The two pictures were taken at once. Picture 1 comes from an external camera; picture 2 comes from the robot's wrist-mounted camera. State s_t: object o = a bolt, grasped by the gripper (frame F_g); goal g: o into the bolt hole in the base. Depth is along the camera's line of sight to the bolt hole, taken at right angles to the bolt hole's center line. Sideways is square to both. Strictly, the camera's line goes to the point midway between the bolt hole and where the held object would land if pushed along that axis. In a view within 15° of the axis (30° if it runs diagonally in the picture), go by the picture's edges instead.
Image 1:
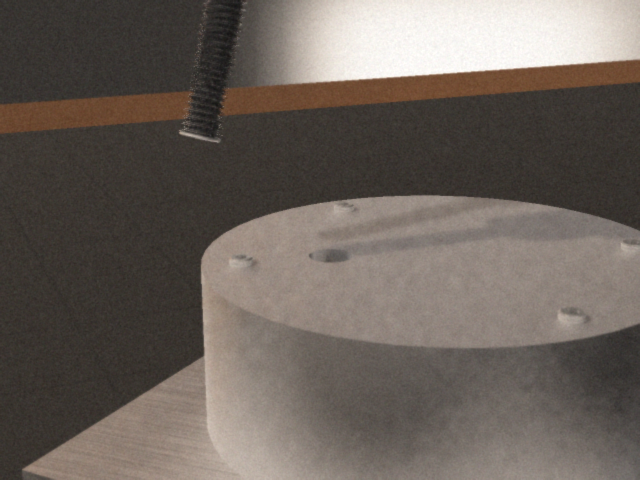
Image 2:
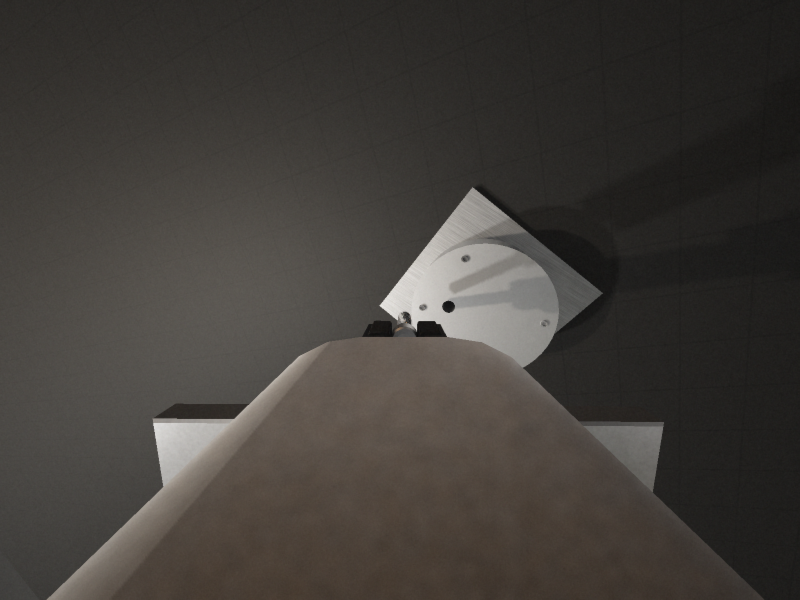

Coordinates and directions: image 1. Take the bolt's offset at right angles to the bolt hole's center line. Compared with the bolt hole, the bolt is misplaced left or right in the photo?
Left

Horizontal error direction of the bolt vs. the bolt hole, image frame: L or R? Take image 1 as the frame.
L

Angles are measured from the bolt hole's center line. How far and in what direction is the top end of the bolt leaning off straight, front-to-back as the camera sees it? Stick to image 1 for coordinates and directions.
10° away from the camera

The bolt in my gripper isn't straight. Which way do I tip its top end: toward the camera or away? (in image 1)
Toward the camera.

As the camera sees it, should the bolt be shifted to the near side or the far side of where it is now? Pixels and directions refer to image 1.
the far side

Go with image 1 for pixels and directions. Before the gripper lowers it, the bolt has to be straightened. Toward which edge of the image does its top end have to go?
Left

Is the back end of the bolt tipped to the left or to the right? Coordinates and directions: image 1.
right

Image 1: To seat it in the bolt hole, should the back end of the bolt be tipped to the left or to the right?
left
